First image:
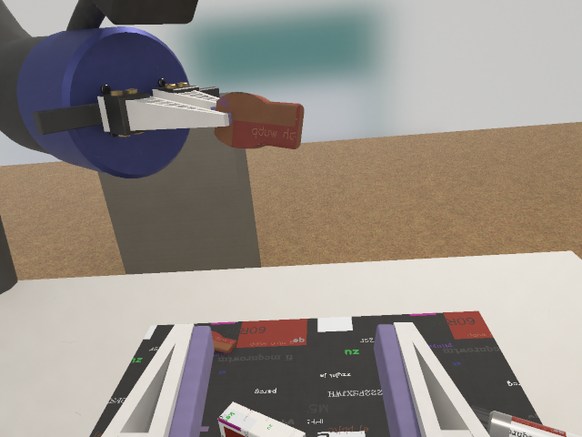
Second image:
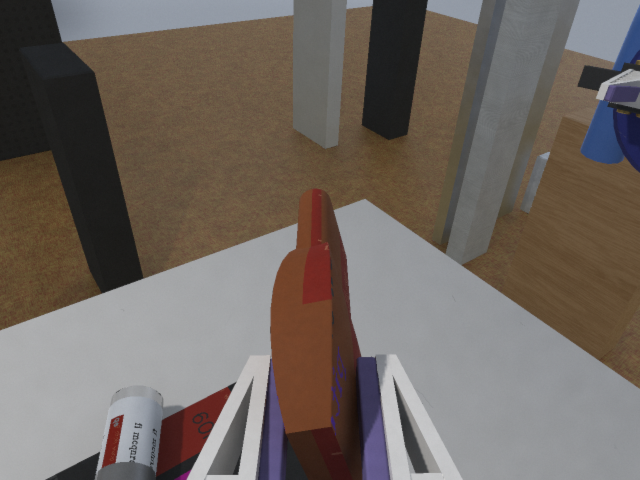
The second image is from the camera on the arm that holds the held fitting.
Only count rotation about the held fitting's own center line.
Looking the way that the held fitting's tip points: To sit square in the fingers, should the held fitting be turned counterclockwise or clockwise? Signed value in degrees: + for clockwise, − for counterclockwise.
13.7
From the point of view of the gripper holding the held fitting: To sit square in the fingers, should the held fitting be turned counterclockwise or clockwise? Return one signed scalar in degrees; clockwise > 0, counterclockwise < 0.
13.7
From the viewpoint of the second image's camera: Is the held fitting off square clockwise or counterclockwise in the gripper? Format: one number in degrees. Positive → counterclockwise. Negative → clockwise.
13.7
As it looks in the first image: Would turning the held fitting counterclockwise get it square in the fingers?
Yes
